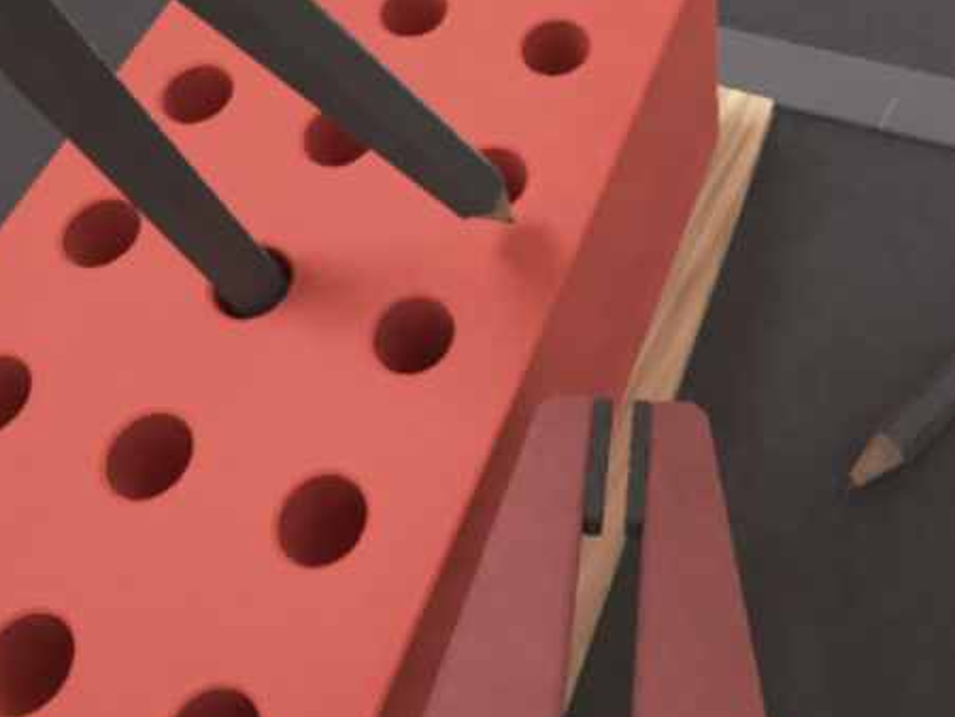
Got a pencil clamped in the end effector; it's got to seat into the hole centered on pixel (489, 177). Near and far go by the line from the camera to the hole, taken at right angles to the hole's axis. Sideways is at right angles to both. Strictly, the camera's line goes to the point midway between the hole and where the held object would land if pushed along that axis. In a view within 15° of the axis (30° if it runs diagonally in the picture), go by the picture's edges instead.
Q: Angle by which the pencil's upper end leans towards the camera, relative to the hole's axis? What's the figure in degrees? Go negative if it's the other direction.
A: 3
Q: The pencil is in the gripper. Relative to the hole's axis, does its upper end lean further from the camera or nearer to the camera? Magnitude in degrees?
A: Nearer, 3°
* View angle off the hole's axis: 31°
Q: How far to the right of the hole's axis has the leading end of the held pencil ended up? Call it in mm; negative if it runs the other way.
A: 1
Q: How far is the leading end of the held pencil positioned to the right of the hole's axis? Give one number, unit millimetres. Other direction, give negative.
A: 1
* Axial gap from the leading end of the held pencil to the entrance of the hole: 2 mm
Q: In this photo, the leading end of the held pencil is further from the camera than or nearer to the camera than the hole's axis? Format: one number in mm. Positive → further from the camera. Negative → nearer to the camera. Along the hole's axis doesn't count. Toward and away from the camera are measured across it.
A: -8
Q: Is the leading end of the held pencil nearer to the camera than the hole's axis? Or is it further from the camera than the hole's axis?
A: Nearer
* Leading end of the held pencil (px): (511, 220)
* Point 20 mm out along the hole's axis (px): (458, 95)
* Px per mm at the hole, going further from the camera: 6.4
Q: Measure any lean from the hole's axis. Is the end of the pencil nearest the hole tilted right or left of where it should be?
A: right
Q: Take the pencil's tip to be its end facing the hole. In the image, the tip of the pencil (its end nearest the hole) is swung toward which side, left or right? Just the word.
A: right
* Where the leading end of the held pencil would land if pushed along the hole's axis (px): (514, 227)
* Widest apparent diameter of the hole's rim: 77 px
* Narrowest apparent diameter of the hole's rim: 64 px
